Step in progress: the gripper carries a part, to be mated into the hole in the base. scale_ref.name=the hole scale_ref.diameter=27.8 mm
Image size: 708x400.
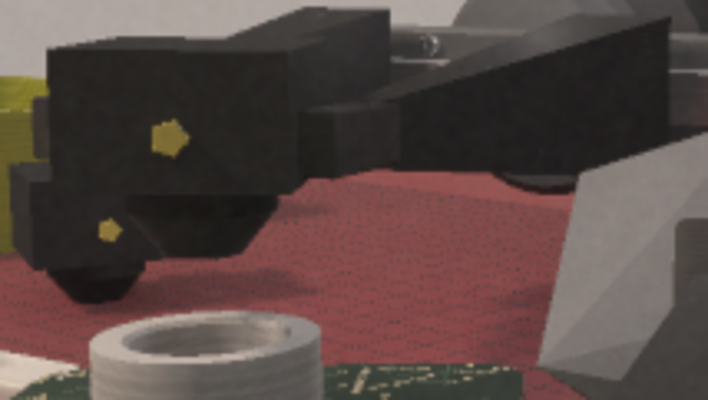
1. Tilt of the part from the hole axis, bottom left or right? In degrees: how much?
0 degrees
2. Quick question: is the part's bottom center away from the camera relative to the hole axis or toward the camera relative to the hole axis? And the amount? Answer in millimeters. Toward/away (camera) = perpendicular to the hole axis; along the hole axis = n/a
Hard to tell from this view: probably between 9 mm toward and 2 mm away. A closer look or another angle would help.
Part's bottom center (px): (204, 252)
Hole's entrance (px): (207, 335)
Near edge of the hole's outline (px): (208, 354)
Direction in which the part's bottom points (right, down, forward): [-0.02, 0.99, 0.13]
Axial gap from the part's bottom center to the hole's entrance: 16 mm
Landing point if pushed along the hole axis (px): (207, 336)
